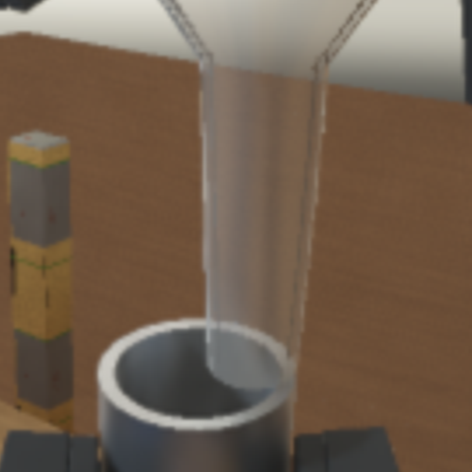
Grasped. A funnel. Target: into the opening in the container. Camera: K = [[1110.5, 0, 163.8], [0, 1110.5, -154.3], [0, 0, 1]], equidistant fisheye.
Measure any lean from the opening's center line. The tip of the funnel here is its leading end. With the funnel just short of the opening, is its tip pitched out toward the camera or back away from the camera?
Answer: Back away from the camera

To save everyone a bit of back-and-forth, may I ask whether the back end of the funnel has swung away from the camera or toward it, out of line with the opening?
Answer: Toward

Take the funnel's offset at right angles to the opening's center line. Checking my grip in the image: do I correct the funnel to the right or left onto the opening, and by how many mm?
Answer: Left, 5 mm

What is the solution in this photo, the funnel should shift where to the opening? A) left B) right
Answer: A

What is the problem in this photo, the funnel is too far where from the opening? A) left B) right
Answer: B
